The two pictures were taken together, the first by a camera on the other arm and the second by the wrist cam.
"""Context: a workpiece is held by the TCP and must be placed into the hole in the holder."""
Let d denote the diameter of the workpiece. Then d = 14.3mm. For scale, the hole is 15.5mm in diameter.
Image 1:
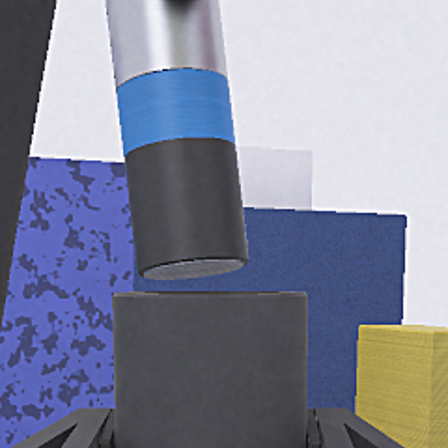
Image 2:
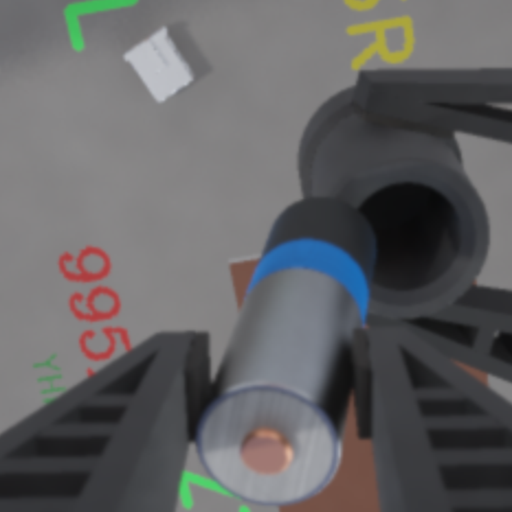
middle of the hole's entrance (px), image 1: (210, 292)
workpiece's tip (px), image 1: (193, 270)
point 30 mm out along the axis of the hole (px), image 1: (209, 21)
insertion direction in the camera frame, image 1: [0.00, 0.99, 0.17]
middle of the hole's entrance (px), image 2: (406, 241)
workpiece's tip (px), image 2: (322, 246)
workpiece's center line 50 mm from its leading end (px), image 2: (266, 448)
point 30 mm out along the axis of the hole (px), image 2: (438, 325)
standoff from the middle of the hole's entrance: 2.5 mm
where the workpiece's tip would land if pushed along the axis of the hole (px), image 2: (321, 240)
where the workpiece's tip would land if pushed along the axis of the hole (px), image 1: (194, 290)
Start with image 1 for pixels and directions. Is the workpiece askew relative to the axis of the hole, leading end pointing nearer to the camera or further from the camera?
nearer
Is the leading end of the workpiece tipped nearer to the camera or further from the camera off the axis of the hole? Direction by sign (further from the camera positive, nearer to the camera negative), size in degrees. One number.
-8
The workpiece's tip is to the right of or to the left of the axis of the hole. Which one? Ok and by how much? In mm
left, 2.0 mm
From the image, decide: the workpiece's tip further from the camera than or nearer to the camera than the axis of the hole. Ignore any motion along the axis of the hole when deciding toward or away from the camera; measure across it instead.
further
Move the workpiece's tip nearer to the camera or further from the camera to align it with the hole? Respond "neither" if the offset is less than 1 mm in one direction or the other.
nearer
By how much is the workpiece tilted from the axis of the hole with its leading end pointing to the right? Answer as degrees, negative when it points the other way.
6
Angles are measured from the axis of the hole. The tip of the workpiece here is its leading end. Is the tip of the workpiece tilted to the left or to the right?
The tip is tilted to the right.
